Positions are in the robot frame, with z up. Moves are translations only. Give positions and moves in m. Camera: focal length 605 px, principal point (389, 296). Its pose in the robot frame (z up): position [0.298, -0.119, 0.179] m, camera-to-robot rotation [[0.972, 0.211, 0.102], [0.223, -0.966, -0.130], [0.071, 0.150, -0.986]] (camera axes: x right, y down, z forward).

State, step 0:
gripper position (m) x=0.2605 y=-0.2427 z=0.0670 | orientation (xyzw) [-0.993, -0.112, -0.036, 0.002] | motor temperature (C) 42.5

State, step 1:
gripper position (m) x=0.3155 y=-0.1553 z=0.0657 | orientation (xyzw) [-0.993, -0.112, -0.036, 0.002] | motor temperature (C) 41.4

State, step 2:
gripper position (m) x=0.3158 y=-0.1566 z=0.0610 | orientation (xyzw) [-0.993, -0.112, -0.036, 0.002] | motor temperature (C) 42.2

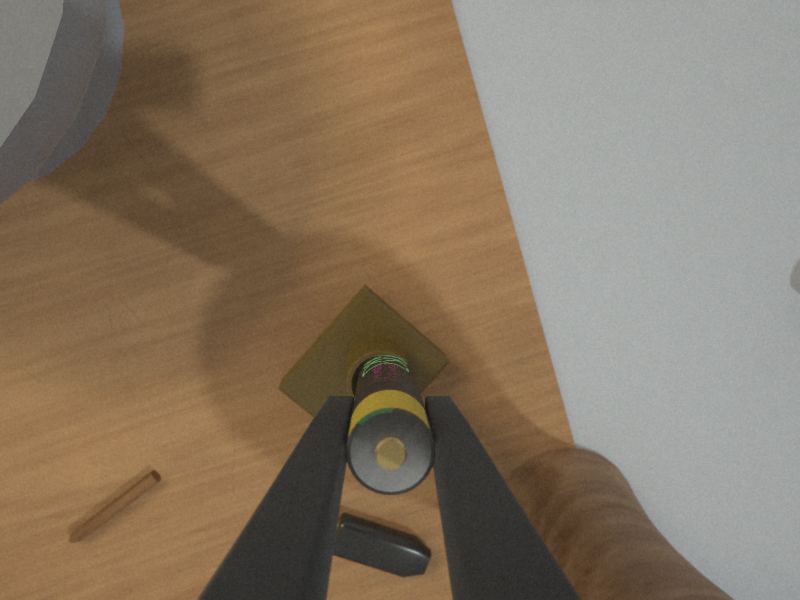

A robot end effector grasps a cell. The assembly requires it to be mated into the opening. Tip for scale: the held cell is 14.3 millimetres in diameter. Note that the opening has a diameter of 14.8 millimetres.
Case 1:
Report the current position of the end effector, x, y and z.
x=0.3158 y=-0.1566 z=0.0610
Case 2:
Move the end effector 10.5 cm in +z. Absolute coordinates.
x=0.3158 y=-0.1566 z=0.1660
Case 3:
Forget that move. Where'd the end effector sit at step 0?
x=0.2605 y=-0.2427 z=0.0670
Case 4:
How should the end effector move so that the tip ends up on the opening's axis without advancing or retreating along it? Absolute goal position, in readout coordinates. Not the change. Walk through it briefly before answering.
Now at x=0.3158 y=-0.1566 z=0.0610
Move by x=-0.0006 y=-0.0028 z=0.0000
x: 0.3158 - 0.0006 = 0.3152
y: -0.1566 - 0.0028 = -0.1594
z: 0.0610 + 0.0000 = 0.0610
Answer: x=0.3152 y=-0.1594 z=0.0610
